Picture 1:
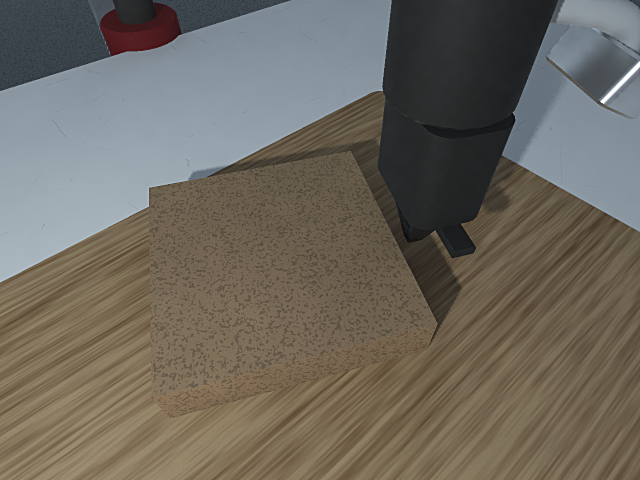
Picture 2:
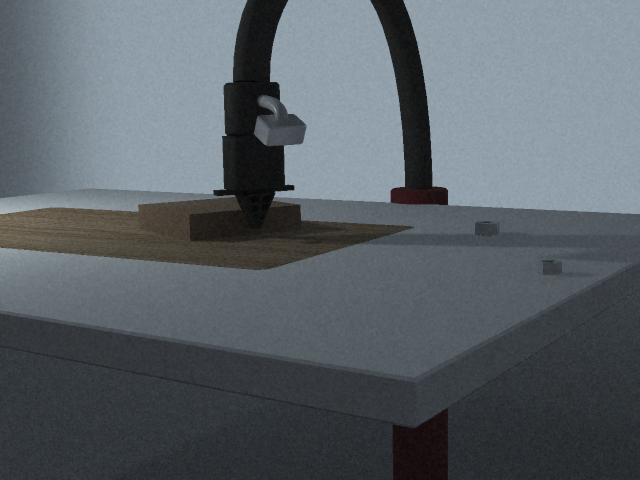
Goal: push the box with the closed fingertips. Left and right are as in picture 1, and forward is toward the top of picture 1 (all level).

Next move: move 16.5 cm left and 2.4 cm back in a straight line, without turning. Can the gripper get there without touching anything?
No.
